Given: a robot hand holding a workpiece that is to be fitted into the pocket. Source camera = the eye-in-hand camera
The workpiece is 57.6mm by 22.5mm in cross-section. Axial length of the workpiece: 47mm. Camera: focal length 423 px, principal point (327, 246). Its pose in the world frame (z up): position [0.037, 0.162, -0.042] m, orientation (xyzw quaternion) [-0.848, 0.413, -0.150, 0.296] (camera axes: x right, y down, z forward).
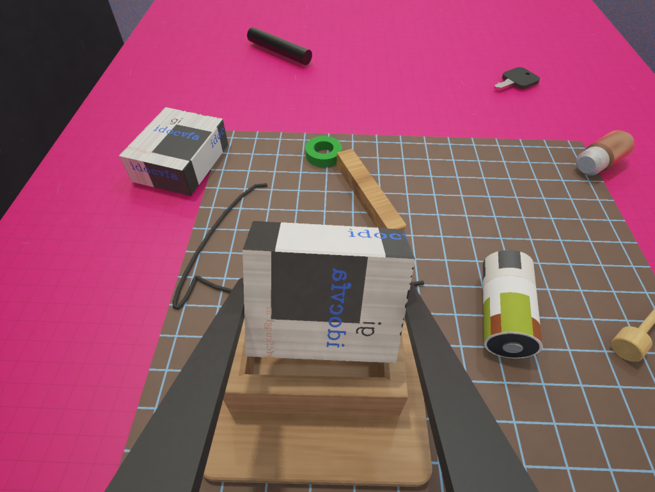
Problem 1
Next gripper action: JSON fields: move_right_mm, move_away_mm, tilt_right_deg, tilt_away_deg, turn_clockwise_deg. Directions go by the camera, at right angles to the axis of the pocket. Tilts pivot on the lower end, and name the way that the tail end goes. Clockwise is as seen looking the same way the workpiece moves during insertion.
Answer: {"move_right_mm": -2.5, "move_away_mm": 3.4, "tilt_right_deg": -4, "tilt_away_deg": -24, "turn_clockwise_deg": 1}
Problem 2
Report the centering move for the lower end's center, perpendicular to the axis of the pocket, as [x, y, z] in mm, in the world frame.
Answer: [1.0, 4.0, 0.0]
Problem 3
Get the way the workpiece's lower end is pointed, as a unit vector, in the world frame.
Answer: [-0.35, -0.20, -0.91]
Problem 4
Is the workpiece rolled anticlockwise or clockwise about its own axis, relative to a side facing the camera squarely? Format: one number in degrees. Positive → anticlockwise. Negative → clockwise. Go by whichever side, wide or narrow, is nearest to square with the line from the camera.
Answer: 3
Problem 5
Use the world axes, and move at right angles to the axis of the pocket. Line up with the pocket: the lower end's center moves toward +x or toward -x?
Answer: +x
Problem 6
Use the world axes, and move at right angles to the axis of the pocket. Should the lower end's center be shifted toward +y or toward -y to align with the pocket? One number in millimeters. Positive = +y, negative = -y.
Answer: 4
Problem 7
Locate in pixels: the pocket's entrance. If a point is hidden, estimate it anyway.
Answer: (315, 347)
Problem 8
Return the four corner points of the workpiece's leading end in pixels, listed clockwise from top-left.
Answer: (255, 322), (386, 328), (393, 362), (247, 356)
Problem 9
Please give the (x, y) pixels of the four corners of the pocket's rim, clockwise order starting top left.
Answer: (251, 321), (381, 324), (385, 375), (243, 372)
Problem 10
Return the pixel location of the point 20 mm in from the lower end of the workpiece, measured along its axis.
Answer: (324, 300)
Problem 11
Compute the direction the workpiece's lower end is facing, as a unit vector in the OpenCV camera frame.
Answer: [-0.07, 0.89, 0.46]
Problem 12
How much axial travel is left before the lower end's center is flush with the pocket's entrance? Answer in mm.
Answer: 12 mm
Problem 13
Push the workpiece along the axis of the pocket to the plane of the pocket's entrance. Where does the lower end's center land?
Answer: (321, 354)
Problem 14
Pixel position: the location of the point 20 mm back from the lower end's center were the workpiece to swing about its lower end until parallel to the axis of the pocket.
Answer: (321, 317)
